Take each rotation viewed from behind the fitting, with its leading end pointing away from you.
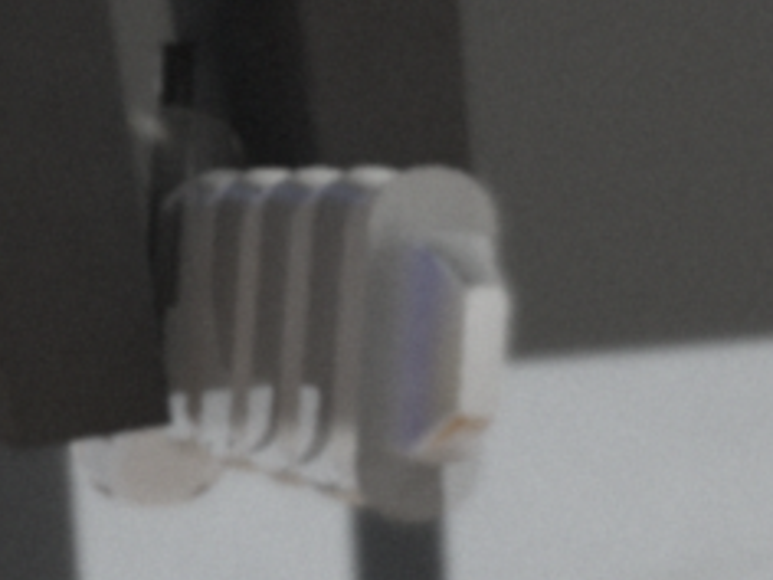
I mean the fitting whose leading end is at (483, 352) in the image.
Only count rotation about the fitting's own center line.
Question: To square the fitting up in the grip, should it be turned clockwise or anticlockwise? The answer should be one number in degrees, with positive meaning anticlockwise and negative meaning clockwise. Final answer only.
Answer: -11
